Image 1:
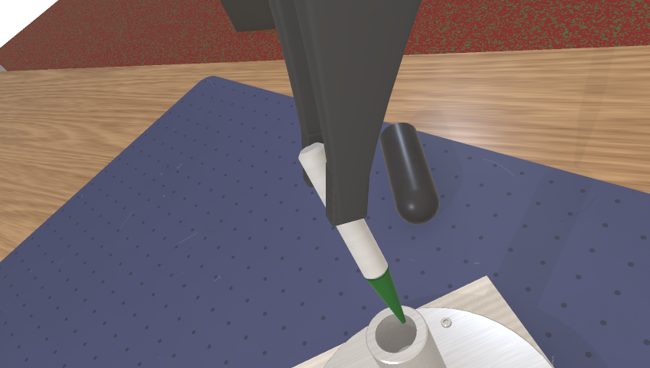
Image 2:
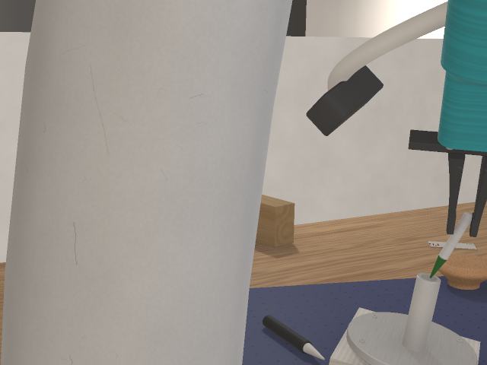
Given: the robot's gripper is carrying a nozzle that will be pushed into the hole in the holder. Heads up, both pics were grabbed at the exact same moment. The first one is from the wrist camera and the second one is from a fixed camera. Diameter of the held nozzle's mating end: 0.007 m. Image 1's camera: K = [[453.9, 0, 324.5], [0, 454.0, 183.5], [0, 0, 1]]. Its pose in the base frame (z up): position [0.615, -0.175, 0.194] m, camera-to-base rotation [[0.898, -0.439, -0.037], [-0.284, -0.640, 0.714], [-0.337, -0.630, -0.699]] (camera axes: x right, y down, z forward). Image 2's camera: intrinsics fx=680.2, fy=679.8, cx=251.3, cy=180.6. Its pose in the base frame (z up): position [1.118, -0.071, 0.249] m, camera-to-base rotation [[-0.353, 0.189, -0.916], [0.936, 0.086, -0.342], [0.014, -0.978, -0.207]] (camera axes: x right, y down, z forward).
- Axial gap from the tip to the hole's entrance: 1 mm
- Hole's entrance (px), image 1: [395, 332]
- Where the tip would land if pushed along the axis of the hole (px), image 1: [405, 324]
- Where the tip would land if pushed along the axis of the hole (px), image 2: [429, 279]
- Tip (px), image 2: [430, 277]
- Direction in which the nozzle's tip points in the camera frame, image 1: [0.45, 0.83, 0.33]
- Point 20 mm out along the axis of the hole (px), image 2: [434, 253]
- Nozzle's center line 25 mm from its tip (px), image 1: [366, 252]
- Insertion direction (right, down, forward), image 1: [0.37, 0.71, 0.59]
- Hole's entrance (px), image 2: [429, 277]
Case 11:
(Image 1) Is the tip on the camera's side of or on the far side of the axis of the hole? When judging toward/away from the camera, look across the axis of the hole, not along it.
Far side
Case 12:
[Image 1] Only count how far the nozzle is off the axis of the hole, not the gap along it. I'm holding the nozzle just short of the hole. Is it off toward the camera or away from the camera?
It's off away from the camera.
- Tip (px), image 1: [403, 321]
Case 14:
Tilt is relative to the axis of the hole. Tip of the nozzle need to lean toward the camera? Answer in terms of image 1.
No
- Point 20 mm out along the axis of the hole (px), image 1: [373, 292]
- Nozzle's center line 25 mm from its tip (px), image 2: [447, 250]
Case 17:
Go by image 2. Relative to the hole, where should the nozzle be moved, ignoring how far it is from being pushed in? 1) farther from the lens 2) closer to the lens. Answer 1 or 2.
1
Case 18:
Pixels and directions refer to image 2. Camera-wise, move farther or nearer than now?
Farther
